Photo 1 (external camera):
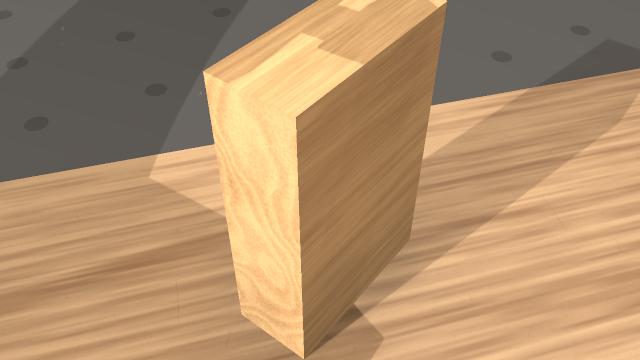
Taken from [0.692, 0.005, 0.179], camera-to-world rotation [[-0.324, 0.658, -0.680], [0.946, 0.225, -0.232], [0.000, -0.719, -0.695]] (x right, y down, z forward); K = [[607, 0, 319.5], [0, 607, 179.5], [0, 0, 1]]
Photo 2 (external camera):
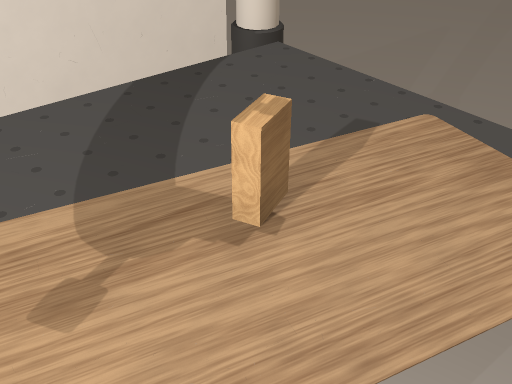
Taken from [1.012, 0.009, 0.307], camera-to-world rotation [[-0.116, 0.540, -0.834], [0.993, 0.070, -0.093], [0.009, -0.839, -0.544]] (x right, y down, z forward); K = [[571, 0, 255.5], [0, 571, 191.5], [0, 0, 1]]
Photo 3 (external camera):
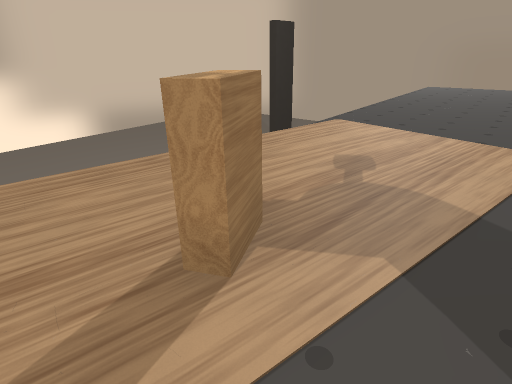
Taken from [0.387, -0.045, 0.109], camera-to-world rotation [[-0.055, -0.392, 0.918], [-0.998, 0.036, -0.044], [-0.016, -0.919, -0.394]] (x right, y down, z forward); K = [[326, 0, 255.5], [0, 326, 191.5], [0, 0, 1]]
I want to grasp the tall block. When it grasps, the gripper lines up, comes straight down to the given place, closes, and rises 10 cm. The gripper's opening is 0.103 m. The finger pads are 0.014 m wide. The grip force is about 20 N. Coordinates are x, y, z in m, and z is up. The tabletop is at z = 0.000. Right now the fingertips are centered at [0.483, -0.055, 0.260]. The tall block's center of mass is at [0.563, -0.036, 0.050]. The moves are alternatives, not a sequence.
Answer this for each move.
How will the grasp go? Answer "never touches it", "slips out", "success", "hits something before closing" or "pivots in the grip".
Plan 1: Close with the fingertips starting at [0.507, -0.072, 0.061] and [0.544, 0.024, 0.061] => success
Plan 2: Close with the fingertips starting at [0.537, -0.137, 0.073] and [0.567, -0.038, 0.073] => hits something before closing
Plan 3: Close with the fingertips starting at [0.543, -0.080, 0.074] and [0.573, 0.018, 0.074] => success
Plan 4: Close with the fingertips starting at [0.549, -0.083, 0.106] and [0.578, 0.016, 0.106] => never touches it
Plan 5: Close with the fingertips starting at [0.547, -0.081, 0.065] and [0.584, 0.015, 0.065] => success
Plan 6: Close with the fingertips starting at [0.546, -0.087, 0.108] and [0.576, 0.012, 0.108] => never touches it
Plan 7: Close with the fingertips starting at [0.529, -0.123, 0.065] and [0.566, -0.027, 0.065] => hits something before closing
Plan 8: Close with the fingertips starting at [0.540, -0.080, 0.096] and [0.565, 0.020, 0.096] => success
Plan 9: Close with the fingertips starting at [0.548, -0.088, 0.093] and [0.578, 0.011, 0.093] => success
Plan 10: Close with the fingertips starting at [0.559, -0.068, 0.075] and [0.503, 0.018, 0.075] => slips out
